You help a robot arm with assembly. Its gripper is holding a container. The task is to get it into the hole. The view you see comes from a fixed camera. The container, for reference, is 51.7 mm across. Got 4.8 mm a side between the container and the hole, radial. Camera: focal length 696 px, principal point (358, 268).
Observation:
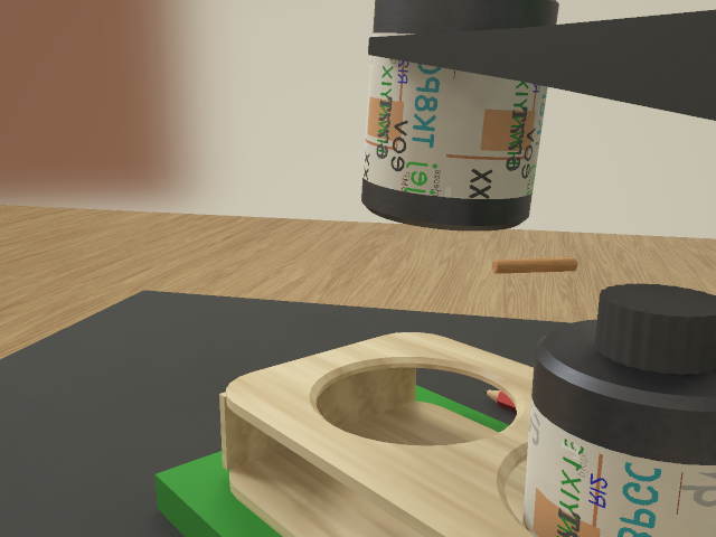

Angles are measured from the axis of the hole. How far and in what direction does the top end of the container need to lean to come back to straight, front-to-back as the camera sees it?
3° away from the camera
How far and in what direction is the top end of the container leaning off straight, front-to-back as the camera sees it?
3° toward the camera
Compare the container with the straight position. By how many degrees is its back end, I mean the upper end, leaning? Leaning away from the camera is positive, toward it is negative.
-3°
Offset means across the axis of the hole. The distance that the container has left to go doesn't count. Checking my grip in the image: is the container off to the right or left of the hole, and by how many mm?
Right, 7 mm
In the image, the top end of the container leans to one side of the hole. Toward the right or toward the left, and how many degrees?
Toward the right, 4°
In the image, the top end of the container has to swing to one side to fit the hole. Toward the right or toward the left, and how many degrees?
Toward the left, 4°
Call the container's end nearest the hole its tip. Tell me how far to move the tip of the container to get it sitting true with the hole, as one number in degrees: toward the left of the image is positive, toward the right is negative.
-4°
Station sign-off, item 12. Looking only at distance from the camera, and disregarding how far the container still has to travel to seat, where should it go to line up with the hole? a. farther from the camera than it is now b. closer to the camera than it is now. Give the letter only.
b
